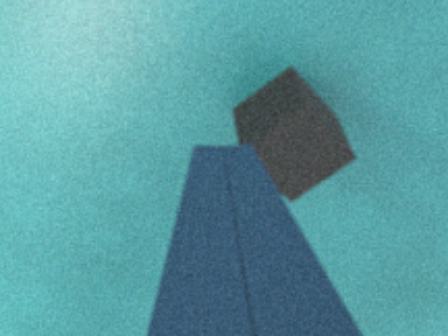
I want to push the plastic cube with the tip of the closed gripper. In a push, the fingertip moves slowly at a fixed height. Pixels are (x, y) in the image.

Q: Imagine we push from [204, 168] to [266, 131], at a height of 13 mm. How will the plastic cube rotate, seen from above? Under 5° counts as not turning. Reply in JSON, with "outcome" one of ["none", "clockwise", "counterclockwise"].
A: {"outcome": "clockwise"}
